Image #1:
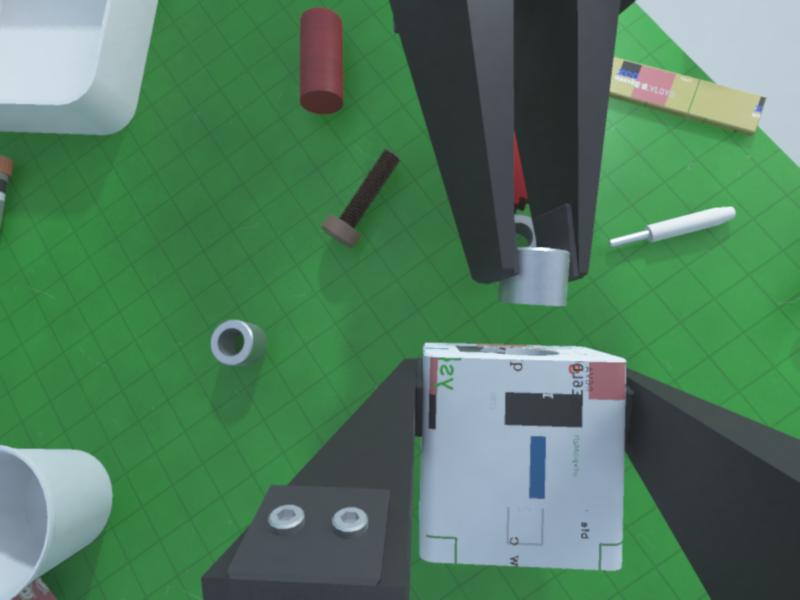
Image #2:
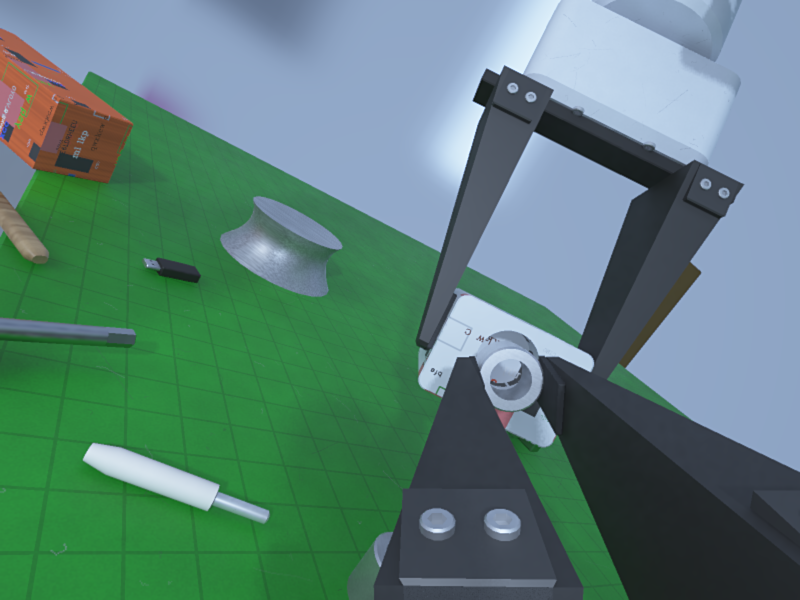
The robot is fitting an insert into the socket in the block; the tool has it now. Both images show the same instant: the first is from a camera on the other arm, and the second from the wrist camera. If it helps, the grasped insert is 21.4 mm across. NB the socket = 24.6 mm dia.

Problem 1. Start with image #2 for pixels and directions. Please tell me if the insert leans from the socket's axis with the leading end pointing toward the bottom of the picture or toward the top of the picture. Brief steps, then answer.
Leading end at (502, 370)
10 mm back along its center line: (507, 375)
If it were straight, that would be at (508, 377)
The difference has a component of 1.3 px toward the top of the picture
At about 2.93 px/mm, that's 1.3 / 2.93 = 0.4 mm
Its rear end leans asin(0.4 / 10) = 2° that way, so its leading end points toward the bottom of the picture
Final answer: down

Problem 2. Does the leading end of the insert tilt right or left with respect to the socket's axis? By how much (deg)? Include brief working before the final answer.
Leading end at (502, 370)
10 mm back along its center line: (507, 375)
If it were straight, that would be at (508, 377)
The difference has a component of 0.6 px left
At about 2.99 px/mm, that's 0.6 / 2.99 = 0.2 mm
Its rear end leans asin(0.2 / 10) = 1° that way, so its leading end points right
Final answer: right, 1°

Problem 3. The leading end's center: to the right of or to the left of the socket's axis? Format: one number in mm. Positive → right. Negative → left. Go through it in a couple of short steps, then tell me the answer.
Leading end at (502, 370), socket at (507, 362)
Gap along the axis ≈ 15.3 mm
Pushed straight in, it lands at (496, 362)
Its miss has a component of 11.1 px left
Scale that way ≈ 2.6 px/mm
Offset = 11.1 / 2.6 = 4.3 mm
Final answer: -4.3
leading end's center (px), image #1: (531, 303)
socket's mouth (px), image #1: (519, 351)
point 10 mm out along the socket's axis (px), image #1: (520, 320)
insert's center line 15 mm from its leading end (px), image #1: (534, 257)
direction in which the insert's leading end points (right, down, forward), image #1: [-0.06, 1.00, 0.03]
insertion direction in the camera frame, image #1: [-0.02, 1.00, 0.00]
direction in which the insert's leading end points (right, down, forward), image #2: [0.06, -0.03, 1.00]
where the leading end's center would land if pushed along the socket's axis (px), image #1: (530, 351)

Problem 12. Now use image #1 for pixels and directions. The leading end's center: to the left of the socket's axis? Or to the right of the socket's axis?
right

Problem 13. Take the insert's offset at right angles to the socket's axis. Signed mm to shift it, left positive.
3.3 mm

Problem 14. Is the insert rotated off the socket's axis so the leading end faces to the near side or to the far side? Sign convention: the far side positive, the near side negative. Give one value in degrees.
1
